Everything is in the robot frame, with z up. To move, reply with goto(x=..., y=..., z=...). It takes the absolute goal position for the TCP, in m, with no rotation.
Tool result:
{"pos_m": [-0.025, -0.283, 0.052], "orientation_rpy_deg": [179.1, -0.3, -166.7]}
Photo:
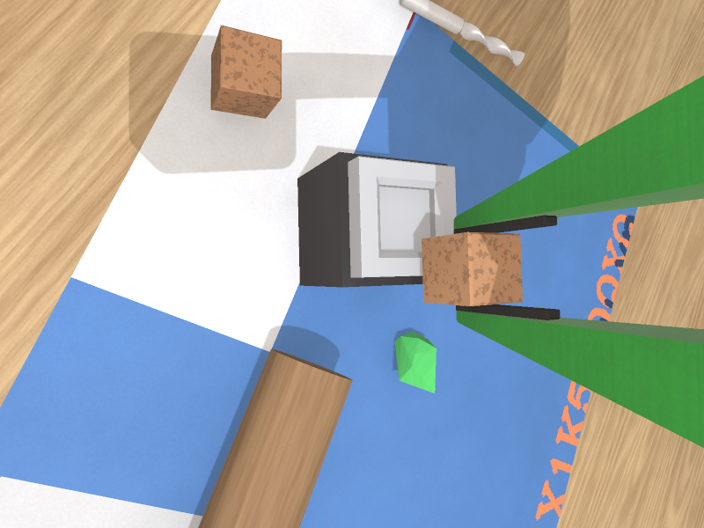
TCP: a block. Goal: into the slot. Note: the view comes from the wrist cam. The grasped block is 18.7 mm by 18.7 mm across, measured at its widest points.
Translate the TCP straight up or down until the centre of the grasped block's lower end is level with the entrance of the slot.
goto(x=-0.025, y=-0.283, z=0.051)
